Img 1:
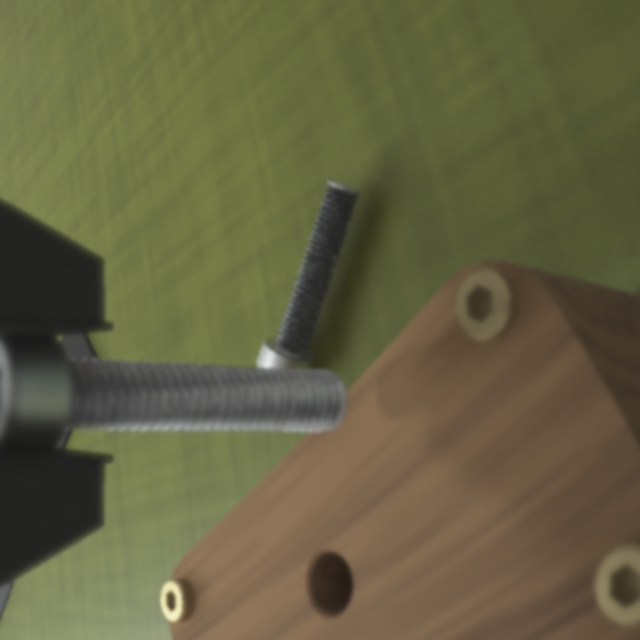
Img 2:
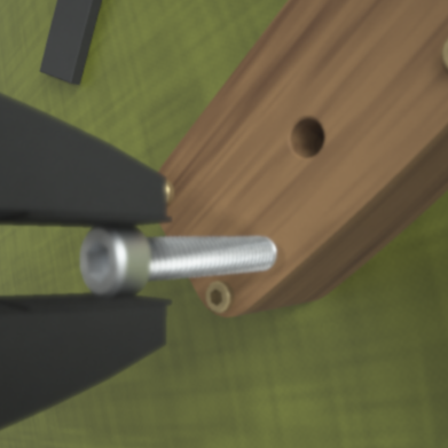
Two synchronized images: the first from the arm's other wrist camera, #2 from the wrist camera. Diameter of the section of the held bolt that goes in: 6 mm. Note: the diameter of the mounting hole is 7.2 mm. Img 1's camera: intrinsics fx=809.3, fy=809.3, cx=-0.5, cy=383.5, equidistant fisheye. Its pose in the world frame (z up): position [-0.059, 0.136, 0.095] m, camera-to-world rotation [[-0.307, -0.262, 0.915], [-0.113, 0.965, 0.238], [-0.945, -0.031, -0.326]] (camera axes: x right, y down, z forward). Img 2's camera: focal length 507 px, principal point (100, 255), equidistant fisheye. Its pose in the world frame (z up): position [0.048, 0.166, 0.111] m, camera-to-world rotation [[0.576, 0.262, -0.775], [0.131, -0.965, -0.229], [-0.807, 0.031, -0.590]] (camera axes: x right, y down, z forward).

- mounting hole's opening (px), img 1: (329, 583)
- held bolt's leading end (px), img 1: (328, 400)
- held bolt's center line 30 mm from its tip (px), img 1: (45, 392)
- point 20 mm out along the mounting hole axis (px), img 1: (177, 603)
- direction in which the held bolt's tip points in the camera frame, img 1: [0.94, 0.03, 0.33]
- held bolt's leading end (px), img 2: (263, 253)
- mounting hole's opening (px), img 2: (306, 137)
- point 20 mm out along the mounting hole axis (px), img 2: (236, 118)
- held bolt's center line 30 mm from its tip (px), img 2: (126, 259)
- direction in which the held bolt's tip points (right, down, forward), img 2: [0.81, -0.03, 0.59]
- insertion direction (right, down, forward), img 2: [0.81, -0.03, 0.59]
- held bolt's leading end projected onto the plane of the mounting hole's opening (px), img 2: (284, 252)
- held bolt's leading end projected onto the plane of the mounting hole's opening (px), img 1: (376, 401)
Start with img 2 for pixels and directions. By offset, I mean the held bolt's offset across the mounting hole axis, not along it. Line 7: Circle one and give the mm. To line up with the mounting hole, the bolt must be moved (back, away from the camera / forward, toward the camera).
Forward, toward the camera, 2.2 mm
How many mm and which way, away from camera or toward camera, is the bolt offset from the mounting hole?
2.2 mm away from the camera.
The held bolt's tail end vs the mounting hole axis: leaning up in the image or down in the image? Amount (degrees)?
0°
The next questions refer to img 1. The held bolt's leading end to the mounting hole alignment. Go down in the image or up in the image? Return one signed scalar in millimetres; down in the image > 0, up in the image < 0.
19.0
